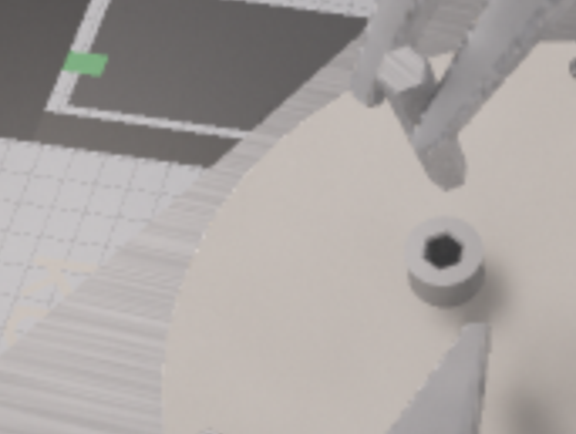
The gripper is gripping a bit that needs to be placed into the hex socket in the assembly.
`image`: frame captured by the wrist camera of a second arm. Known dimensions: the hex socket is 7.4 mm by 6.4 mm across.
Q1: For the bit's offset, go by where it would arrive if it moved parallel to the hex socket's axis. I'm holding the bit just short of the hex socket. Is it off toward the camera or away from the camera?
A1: It's off away from the camera.
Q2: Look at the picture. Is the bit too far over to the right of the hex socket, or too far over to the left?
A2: right
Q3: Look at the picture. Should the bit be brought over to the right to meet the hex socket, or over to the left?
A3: left
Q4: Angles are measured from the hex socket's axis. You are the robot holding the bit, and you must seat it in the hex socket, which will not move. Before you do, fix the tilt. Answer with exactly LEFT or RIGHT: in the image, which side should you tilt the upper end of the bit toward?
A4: RIGHT
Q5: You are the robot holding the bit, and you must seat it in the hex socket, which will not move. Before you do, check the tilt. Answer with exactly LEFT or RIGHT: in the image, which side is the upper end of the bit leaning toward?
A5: LEFT
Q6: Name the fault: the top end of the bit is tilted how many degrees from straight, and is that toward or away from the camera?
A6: 18 degrees toward the camera
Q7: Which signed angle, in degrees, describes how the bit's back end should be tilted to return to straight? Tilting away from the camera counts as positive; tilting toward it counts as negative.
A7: +18°
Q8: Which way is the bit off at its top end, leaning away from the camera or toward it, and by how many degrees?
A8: Toward the camera, 18°
